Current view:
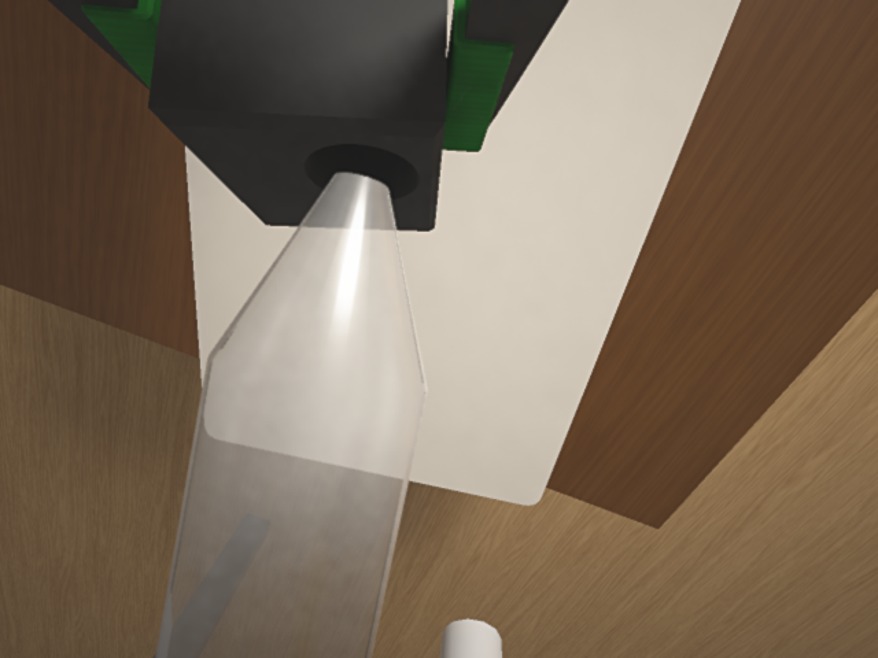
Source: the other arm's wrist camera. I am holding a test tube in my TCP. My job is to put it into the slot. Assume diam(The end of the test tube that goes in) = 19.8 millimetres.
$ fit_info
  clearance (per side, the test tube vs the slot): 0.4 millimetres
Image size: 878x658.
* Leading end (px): (361, 183)
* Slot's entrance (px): (363, 176)
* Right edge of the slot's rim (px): (418, 183)
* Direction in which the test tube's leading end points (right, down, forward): [0.20, -0.98, -0.06]
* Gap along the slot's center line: 19 mm
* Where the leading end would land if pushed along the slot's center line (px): (370, 3)
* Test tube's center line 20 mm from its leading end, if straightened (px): (351, 401)

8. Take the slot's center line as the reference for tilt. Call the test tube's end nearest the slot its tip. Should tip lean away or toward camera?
away

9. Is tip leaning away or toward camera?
toward

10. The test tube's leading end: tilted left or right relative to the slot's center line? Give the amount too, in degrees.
8 deg right

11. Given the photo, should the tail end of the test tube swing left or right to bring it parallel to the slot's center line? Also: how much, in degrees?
8 deg right

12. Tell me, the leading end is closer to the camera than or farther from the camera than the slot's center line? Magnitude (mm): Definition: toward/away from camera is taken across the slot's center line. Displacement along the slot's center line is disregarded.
35 mm closer

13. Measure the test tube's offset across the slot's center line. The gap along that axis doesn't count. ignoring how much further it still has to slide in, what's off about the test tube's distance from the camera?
it's too close
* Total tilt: 15 deg
